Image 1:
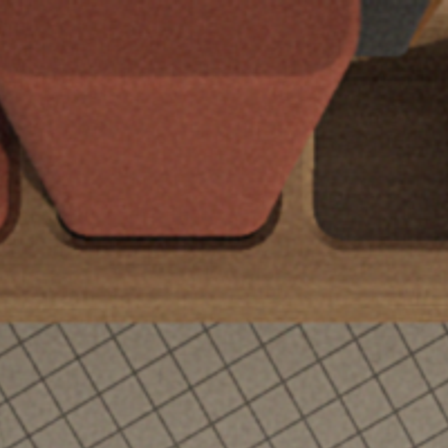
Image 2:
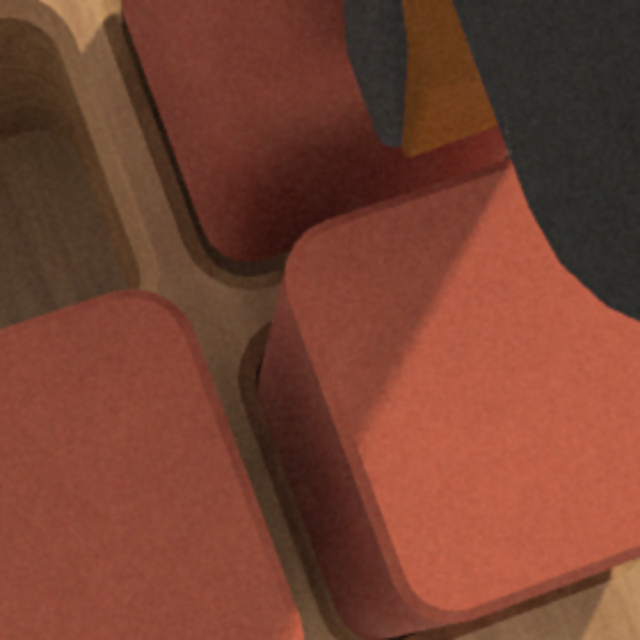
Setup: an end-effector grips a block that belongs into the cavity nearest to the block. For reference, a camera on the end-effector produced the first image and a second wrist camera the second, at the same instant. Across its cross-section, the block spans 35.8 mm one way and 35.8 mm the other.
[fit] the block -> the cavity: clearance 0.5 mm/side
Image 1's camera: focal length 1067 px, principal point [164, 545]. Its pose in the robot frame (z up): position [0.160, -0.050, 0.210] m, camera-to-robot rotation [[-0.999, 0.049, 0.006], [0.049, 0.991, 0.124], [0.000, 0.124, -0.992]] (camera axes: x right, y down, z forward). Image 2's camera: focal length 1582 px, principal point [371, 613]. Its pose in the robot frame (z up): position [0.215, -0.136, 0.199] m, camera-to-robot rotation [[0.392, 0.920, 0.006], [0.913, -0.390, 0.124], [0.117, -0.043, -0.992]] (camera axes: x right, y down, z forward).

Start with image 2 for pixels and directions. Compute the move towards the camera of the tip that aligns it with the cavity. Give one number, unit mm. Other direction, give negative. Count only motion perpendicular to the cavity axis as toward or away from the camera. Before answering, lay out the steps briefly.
Image 2: tip at [313, 78], cavity at [314, 82]
Image 1: tip at [164, 125], cavity at [161, 126]
Let g be the gap along the axis, d the offset away from image 2's camera, and s the offset to the right in image 2
s ≈ -0.2 mm
In image 2 it looks 0.4 mm out along the axis: 0.37 g + 0.93 d = 0.4
In image 1 it looks 0.0 mm out along the axis: 0.25 g - 0.52 d - 0.82 s = 0.0
Solving: g = 0.1 mm, d = 0.4 mm
So: +0.4

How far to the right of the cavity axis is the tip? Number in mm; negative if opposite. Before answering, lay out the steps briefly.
Tip at [313, 78], cavity at [314, 82]
Gap along the axis ≈ 0.2 mm
Pushed straight in, it lands at [313, 78]
Its miss has a component of 1.9 px to the left
Scale that way ≈ 8.92 px/mm
Offset = 1.9 / 8.92 = 0.2 mm
So: -0.2
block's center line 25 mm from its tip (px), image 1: [164, 79]
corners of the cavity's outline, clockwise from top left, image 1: [50, 9], [272, 9], [269, 239], [53, 239]
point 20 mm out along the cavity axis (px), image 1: [161, 90]
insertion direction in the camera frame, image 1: [0.00, -0.12, 0.99]
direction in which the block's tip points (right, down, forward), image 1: [0.00, -0.12, 0.99]
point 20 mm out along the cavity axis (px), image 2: [331, 6]
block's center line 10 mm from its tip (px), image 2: [321, 42]
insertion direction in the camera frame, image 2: [-0.12, 0.04, 0.99]
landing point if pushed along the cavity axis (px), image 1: [164, 126]
